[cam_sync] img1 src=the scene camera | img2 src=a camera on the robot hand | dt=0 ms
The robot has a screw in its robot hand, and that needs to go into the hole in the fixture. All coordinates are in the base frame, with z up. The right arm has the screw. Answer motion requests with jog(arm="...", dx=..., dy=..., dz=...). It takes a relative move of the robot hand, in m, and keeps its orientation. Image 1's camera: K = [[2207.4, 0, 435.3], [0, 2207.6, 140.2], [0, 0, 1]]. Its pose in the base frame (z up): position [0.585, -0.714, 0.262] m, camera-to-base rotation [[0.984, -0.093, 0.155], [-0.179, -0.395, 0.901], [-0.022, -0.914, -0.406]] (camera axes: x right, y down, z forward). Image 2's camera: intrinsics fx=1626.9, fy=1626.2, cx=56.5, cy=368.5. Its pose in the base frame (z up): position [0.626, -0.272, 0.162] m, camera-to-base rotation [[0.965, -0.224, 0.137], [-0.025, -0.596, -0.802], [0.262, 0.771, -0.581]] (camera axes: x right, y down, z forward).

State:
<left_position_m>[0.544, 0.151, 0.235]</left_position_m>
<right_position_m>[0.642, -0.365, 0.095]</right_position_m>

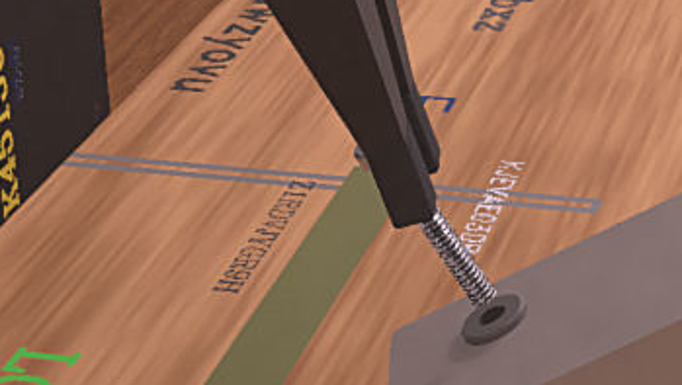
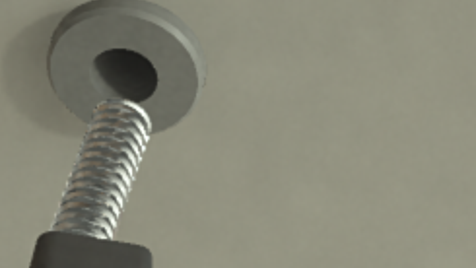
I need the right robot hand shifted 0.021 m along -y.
jog(arm="right", dx=0.000, dy=-0.021, dz=0.000)
